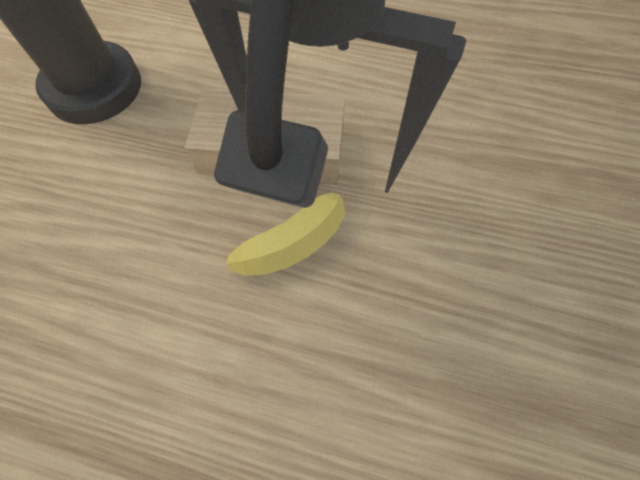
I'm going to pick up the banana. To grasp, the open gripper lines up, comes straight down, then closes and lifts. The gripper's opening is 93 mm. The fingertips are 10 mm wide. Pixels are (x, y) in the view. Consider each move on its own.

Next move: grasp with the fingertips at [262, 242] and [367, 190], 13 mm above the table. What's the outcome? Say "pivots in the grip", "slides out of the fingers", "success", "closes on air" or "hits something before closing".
hits something before closing

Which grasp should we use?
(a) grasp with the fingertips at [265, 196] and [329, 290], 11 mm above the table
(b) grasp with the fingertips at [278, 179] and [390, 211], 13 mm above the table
(a)

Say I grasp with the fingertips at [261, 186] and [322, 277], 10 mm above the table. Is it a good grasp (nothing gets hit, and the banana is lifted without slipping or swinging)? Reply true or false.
true

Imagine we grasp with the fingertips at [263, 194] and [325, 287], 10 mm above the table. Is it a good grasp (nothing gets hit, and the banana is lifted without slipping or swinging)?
Yes

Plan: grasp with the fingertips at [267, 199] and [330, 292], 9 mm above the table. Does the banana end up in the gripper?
Yes.
